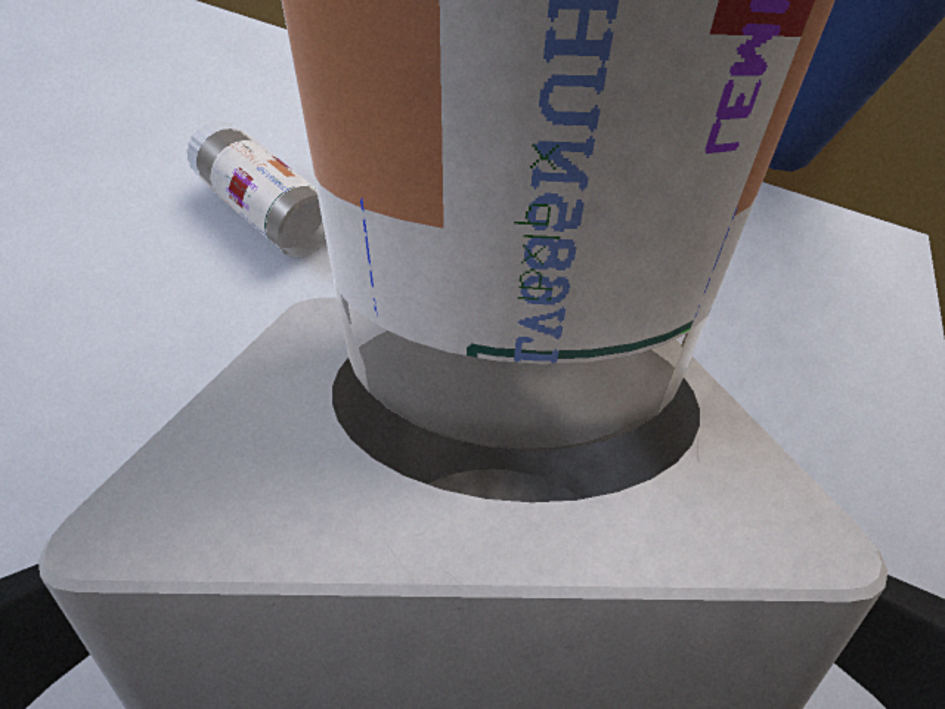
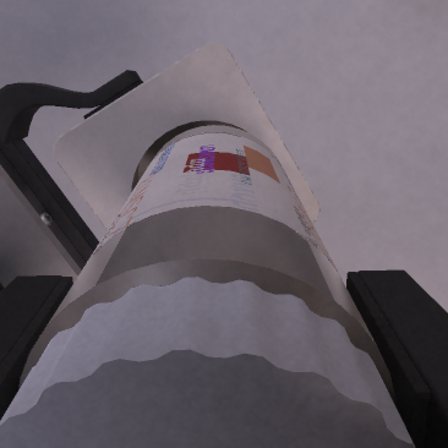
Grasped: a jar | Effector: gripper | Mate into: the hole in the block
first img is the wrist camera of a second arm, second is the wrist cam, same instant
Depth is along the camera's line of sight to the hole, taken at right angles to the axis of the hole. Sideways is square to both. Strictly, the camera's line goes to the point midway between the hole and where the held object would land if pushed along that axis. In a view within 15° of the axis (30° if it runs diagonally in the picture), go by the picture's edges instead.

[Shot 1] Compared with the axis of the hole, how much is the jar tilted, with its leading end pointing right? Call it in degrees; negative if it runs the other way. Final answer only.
-1

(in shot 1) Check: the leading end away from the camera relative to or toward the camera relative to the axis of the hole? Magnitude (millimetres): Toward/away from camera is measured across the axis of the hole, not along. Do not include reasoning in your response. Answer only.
2.9 mm away

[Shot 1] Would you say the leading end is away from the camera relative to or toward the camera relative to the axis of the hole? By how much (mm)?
2.9 mm away

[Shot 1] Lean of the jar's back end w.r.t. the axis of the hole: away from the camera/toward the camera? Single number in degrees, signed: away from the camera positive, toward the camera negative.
-10

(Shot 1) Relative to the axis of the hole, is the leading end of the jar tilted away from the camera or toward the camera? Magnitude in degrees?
10 degrees away
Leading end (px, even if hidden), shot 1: (511, 336)
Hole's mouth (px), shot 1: (511, 372)
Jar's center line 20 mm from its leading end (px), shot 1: (522, 215)
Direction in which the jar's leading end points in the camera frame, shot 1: [-0.02, 0.80, 0.60]
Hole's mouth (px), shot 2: (207, 195)
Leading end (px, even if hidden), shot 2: (215, 194)
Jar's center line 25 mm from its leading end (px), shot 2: (214, 222)
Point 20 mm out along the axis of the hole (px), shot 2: (213, 210)
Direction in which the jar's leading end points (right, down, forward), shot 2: [0.01, -0.25, 0.97]
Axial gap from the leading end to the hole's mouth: 5.3 mm
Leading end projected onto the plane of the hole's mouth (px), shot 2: (213, 190)
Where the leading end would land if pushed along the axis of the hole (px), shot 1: (509, 364)

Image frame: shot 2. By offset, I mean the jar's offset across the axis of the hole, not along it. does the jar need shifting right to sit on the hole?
no

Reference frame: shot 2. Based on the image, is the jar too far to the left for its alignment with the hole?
No

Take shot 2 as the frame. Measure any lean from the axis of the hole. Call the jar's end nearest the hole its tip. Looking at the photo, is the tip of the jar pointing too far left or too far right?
It's pointing too far right.

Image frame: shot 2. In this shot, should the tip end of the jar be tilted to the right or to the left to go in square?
It should be tilted to the left.

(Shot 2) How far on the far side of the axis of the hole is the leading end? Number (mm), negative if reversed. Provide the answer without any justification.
-0.3

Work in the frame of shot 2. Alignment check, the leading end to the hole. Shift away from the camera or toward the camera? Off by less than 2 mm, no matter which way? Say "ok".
ok

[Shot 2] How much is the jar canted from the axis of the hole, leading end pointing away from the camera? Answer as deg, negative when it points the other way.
-2
